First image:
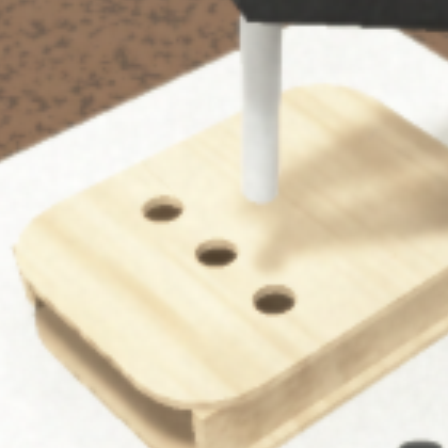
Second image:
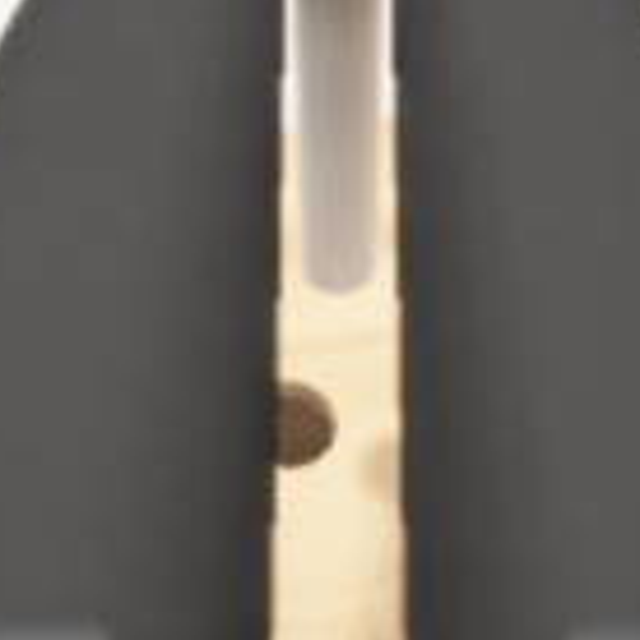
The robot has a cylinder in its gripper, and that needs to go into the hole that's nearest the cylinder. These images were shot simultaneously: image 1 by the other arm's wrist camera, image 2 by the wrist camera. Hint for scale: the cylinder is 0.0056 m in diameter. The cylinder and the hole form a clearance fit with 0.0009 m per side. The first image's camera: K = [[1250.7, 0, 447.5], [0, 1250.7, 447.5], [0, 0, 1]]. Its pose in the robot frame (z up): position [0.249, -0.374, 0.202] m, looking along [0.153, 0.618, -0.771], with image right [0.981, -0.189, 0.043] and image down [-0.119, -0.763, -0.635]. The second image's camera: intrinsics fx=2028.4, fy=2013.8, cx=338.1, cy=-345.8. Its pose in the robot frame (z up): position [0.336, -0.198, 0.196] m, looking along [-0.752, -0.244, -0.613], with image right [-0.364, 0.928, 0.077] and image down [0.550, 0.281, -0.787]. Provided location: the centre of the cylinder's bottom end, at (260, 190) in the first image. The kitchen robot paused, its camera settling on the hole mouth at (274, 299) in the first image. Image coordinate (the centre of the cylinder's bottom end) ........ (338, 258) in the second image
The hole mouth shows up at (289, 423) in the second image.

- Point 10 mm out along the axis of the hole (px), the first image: (270, 253)
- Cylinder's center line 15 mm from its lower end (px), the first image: (260, 110)
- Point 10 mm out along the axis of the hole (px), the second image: (297, 347)
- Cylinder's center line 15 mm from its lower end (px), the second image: (338, 127)
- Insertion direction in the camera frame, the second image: [-0.08, 0.79, 0.61]
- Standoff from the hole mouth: 21 mm
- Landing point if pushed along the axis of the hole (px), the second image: (316, 427)
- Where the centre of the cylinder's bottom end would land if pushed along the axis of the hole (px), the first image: (269, 291)
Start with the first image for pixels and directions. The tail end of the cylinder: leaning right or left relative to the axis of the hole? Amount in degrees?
4° right
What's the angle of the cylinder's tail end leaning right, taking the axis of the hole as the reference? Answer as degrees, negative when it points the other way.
+4
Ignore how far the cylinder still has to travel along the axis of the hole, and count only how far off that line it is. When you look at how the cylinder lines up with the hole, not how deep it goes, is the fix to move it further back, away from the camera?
No
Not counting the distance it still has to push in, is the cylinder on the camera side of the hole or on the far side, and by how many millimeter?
On the far side, 2 mm.
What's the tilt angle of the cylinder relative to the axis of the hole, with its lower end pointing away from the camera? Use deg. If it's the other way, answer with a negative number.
+3
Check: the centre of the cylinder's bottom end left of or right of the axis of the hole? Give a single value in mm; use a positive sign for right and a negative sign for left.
-1
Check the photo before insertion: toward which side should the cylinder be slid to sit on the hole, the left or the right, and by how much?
The right, 1 mm
